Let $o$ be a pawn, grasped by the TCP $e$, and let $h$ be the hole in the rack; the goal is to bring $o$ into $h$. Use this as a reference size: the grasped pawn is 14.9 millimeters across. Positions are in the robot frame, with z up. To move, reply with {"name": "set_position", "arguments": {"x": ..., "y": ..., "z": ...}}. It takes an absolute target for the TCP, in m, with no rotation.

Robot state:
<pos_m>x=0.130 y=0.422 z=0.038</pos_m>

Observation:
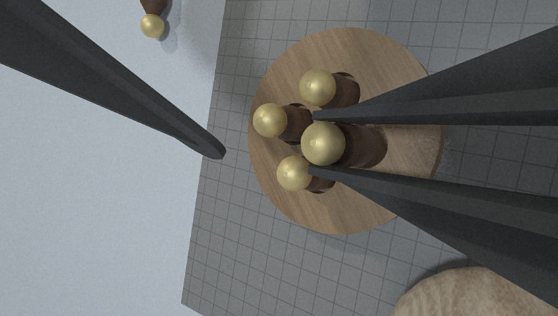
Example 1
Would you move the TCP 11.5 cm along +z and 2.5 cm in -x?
{"name": "set_position", "arguments": {"x": 0.105, "y": 0.422, "z": 0.153}}
